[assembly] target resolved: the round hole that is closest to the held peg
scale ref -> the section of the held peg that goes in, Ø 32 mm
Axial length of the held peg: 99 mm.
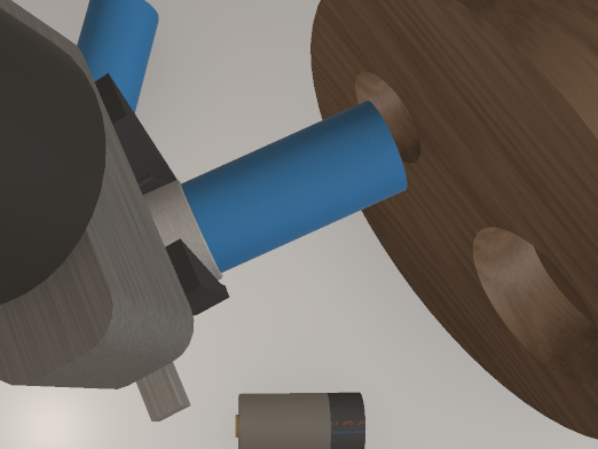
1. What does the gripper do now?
Tilt the held peg's back end 9 degrees toward the bottom of the picture and 11 degrees nearer to the camera, pivoting on its tip. Move the held peg 7.5 mm toward the top of the picture and 17.1 mm further from the camera. Then slide it straight in.
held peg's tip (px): (385, 145)
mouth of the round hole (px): (387, 118)
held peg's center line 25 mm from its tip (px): (316, 176)
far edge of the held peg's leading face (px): (378, 151)
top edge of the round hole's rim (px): (359, 74)
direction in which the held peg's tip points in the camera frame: [0.91, -0.41, 0.01]
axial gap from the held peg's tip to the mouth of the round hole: 12.6 mm
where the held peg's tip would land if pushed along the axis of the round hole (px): (415, 126)
